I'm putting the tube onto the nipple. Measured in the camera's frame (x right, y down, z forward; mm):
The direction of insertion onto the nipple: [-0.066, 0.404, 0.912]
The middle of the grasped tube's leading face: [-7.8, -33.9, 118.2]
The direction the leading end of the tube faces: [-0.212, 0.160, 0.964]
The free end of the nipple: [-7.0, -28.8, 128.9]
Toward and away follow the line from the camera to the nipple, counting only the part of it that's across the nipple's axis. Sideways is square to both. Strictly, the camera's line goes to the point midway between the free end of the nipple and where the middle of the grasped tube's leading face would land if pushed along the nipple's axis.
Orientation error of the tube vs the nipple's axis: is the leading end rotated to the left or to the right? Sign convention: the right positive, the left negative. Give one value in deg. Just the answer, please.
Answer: -8
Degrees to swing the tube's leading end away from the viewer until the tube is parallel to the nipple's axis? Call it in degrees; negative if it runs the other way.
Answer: -14
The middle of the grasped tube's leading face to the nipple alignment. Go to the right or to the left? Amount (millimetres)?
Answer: right, 2 mm
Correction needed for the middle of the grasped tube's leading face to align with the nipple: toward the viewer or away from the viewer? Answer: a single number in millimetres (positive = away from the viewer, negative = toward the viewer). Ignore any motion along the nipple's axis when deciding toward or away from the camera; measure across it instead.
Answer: 0
